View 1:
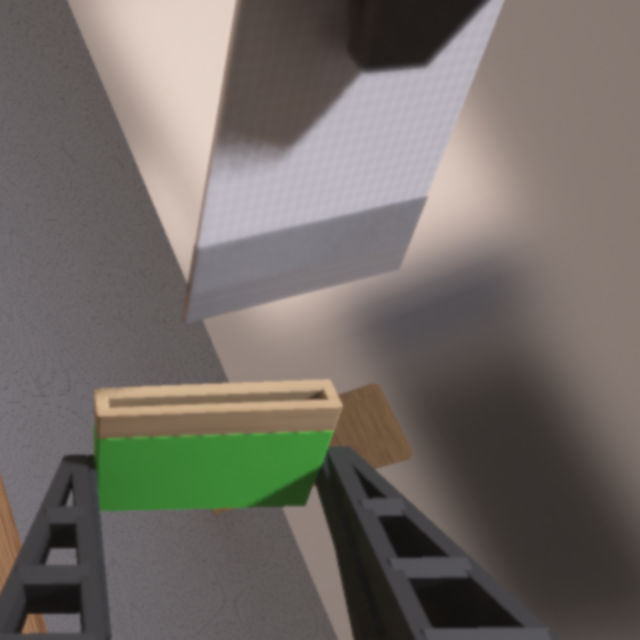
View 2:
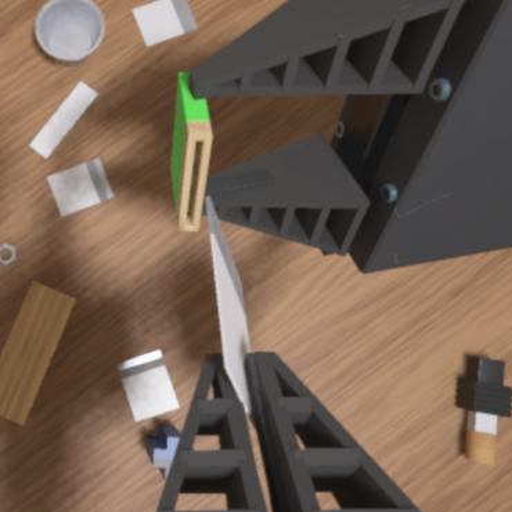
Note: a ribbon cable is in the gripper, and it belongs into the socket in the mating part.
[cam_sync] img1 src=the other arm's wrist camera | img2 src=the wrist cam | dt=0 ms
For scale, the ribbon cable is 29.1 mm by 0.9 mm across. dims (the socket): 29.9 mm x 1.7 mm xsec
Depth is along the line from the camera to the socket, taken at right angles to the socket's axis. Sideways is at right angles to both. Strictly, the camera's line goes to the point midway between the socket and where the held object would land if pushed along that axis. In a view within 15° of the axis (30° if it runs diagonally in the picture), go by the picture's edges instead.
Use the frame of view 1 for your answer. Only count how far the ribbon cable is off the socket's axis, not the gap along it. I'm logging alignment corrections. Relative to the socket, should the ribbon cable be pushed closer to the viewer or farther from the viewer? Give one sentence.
It should be pushed farther from the viewer.
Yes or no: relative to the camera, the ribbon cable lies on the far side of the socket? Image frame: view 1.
No
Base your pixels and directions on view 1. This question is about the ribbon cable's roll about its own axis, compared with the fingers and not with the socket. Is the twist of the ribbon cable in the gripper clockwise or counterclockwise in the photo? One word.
counterclockwise
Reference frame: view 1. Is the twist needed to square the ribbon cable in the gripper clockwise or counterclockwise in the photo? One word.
clockwise
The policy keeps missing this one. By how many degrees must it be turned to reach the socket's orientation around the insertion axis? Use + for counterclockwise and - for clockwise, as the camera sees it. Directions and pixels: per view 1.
-20°
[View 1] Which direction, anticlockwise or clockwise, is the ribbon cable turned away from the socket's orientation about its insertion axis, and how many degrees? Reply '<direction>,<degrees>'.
anticlockwise,20
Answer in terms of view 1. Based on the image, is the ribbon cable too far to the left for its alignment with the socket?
No
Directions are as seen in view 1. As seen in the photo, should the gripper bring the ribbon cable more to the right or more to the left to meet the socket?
It should bring it more to the left.
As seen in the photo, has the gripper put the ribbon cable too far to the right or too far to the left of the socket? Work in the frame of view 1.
It has put it too far to the right.
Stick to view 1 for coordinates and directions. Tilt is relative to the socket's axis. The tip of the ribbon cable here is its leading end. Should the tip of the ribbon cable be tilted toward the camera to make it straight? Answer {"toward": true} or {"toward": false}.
{"toward": false}
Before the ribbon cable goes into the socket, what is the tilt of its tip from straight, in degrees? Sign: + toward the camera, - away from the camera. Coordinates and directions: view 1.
+3°
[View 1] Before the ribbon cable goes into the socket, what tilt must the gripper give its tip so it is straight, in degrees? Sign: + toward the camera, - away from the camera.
-3°
